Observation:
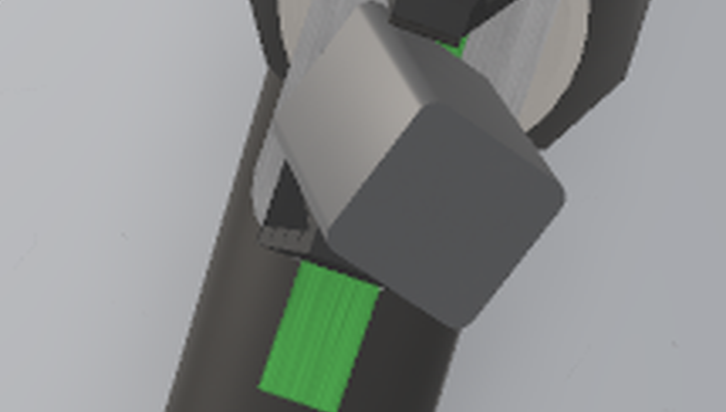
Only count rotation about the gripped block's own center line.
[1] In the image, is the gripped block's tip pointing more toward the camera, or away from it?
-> toward
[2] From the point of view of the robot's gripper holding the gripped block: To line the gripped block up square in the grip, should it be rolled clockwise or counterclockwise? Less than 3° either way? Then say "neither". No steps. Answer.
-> clockwise
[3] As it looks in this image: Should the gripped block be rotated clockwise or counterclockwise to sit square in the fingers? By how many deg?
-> counterclockwise, 18°
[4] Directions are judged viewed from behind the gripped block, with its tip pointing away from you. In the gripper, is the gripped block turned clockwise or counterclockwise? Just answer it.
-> counterclockwise
